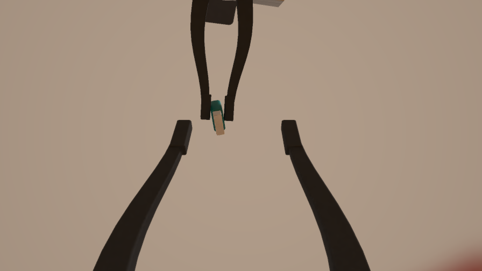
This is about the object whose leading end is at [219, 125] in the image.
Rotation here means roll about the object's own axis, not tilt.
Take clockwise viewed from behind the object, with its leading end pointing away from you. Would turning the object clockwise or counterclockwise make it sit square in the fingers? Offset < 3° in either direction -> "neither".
counterclockwise
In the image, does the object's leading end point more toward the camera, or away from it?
toward
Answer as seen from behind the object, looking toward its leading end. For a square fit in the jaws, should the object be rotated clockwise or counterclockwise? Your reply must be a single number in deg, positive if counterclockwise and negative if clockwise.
14
